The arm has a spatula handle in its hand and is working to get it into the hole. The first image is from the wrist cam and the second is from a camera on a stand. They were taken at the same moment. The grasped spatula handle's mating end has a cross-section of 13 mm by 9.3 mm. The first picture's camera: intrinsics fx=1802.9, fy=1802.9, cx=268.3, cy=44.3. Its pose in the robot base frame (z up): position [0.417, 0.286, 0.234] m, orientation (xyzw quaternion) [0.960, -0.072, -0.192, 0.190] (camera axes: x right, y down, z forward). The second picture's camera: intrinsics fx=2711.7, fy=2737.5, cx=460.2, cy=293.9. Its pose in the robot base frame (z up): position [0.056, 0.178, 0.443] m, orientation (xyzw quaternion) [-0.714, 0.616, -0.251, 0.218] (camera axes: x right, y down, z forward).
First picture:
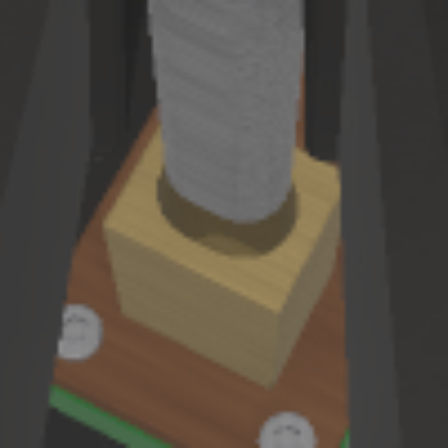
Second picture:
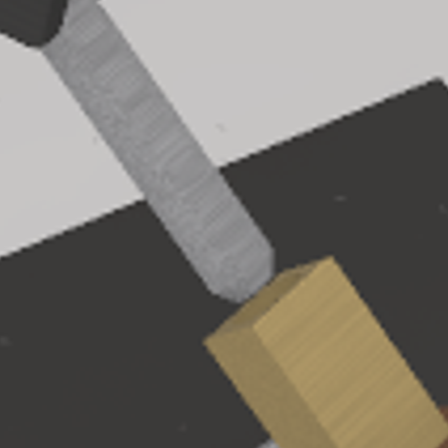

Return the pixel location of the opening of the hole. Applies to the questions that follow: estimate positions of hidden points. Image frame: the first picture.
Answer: [227, 197]
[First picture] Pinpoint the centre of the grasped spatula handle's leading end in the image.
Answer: [228, 182]
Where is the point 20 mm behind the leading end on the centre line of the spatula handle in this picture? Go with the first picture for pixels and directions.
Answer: [227, 112]
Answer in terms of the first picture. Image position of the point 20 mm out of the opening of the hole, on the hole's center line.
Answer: [227, 130]
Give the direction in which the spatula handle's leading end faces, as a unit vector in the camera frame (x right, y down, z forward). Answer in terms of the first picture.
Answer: [-0.02, 0.39, 0.92]
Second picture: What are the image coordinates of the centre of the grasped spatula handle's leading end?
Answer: [254, 288]
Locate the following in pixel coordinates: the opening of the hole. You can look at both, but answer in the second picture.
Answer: [267, 298]
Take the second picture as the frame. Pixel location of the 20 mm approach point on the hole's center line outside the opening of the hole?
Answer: [198, 201]
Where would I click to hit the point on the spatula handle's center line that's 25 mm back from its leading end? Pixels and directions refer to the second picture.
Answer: [169, 166]
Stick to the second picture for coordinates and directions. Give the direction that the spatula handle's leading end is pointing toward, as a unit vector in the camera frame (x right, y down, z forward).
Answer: [0.55, 0.80, 0.23]
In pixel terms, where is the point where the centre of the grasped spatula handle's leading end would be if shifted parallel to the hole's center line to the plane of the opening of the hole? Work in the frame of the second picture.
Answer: [263, 300]
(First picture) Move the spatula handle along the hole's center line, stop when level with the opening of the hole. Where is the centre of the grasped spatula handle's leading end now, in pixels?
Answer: [228, 189]
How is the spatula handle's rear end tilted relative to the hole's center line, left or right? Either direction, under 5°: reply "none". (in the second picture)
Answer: none
